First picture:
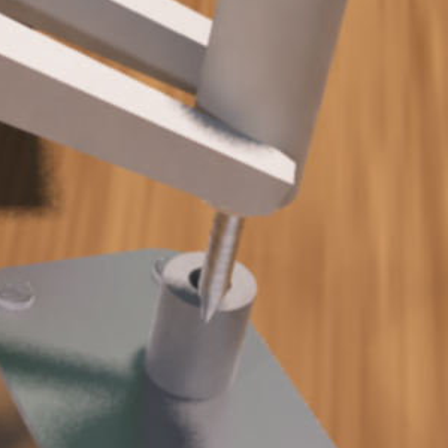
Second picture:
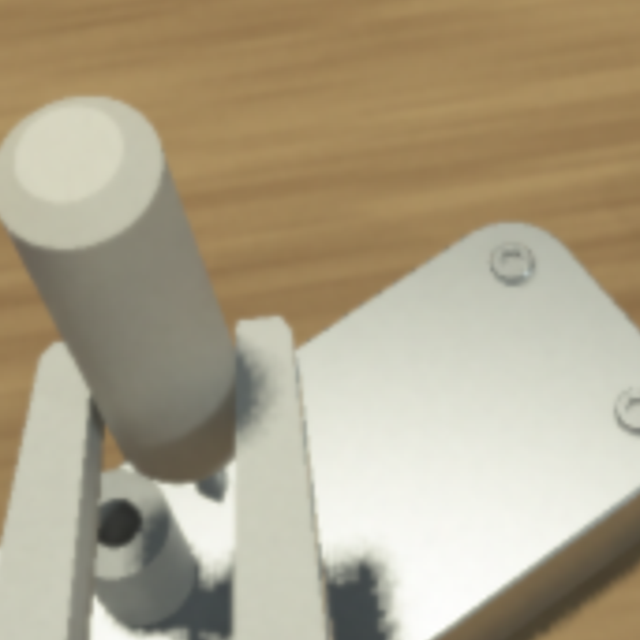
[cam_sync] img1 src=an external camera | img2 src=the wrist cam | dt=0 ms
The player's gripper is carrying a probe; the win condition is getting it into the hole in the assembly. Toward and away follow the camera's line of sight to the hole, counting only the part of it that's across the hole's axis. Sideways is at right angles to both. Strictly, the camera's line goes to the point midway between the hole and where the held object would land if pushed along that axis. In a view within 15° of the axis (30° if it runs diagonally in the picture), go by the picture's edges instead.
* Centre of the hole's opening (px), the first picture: (210, 280)
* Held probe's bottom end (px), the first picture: (205, 321)
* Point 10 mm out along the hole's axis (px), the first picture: (229, 200)
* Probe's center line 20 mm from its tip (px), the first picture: (245, 151)
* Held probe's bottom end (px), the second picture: (221, 502)
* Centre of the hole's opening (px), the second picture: (116, 523)
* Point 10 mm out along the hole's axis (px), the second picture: (90, 476)
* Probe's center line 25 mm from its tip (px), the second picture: (163, 370)
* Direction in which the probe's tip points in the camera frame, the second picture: [0.16, 0.63, 0.76]
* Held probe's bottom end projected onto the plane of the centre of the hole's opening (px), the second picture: (225, 511)
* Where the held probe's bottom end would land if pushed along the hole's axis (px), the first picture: (201, 338)
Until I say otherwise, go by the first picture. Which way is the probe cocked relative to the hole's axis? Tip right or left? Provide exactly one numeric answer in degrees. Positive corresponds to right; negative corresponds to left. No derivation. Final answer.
0
